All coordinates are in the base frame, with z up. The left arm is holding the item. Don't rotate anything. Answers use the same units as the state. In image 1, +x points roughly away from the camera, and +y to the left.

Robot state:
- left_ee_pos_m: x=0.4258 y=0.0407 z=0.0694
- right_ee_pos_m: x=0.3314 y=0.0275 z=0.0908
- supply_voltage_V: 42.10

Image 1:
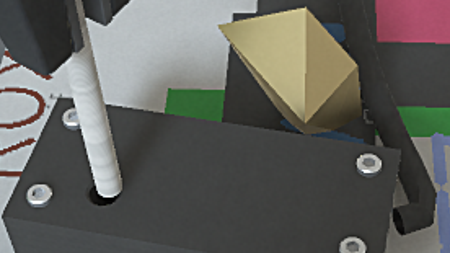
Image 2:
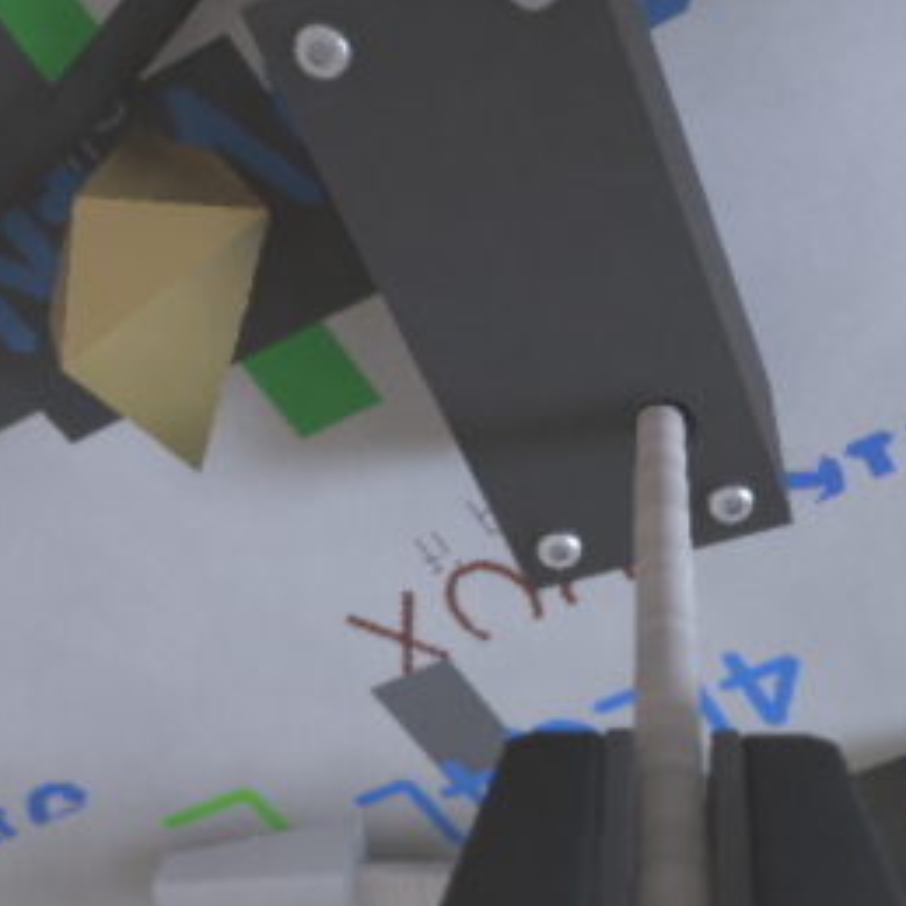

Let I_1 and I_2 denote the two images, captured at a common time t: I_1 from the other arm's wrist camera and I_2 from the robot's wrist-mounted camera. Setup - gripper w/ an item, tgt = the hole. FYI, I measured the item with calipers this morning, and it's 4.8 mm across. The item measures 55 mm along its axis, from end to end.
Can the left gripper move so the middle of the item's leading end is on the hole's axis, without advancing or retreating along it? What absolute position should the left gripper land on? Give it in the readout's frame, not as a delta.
x=0.4262 y=0.0420 z=0.0694
